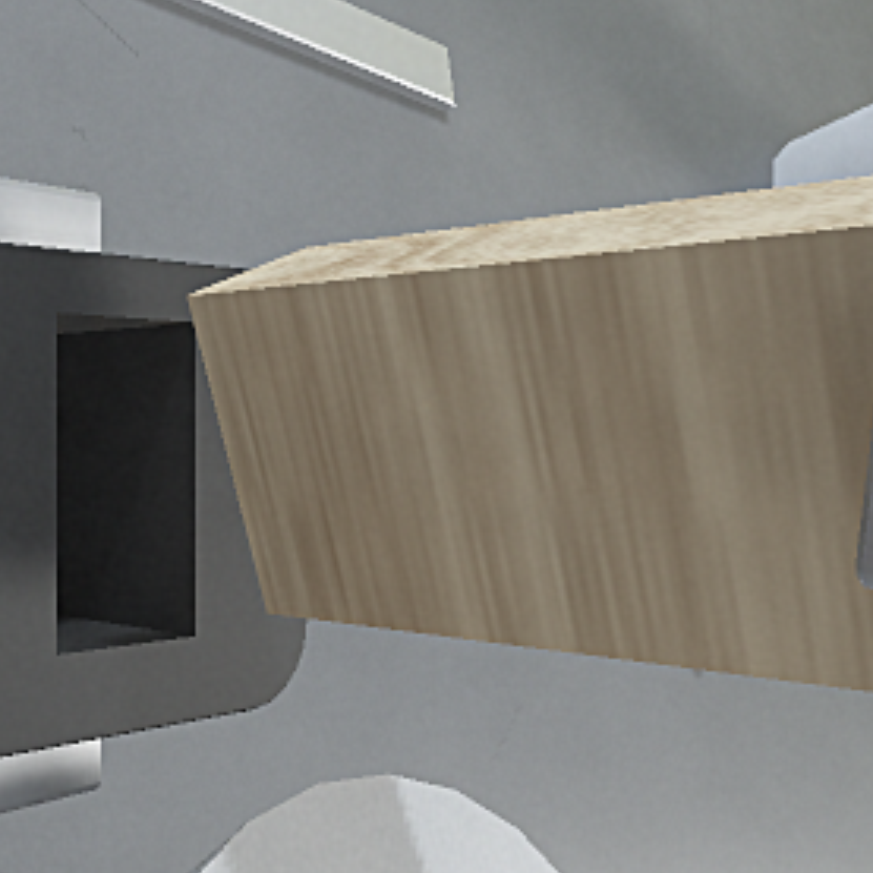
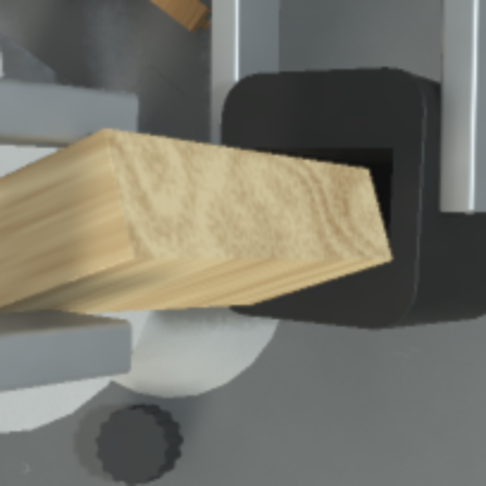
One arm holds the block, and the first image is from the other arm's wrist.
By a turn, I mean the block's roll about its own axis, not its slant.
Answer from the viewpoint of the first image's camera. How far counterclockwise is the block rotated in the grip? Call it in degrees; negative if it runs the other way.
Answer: 19
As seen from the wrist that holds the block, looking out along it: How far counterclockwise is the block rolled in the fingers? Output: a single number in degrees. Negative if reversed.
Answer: 19
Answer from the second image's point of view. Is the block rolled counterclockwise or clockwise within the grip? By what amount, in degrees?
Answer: Counterclockwise, 19 degrees
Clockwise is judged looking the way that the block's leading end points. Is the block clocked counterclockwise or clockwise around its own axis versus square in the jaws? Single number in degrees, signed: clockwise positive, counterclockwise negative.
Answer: -19
